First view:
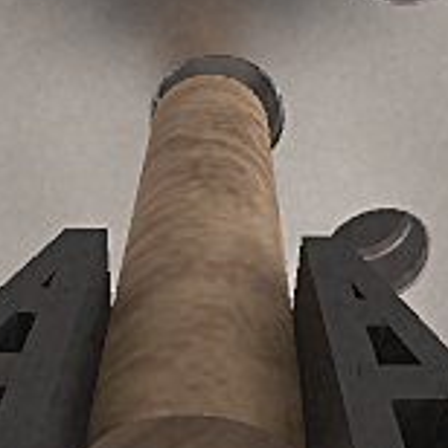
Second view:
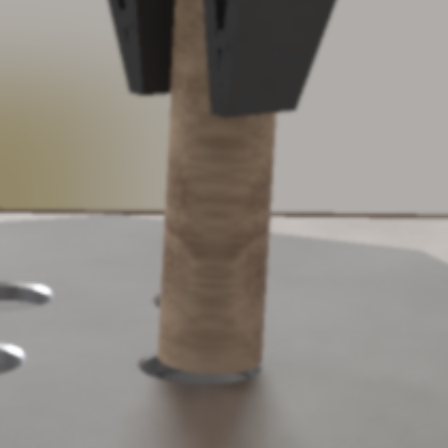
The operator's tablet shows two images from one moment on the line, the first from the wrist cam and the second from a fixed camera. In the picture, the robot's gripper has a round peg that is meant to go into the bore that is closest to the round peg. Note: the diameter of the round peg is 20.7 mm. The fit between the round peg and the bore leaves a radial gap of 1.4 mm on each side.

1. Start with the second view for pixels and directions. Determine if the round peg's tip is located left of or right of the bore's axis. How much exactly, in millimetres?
right, 2 mm
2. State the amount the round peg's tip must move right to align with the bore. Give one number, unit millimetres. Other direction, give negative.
-2
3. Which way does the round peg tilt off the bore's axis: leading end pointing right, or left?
left
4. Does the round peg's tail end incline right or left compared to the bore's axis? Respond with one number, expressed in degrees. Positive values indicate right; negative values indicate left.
+2
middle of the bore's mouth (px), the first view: [217, 118]
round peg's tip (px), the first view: [210, 128]
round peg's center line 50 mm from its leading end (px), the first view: [202, 309]
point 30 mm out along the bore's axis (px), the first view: [223, 203]
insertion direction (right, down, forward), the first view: [0.01, -0.54, 0.84]
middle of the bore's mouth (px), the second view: [200, 364]
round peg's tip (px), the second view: [209, 356]
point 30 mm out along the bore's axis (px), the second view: [204, 214]
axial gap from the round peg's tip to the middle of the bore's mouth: 2 mm
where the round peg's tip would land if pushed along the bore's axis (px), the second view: [209, 365]
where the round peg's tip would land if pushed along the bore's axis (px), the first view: [209, 124]
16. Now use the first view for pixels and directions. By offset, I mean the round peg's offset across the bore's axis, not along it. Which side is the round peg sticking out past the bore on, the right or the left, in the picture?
left
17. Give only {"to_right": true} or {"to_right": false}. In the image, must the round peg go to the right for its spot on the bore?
{"to_right": true}
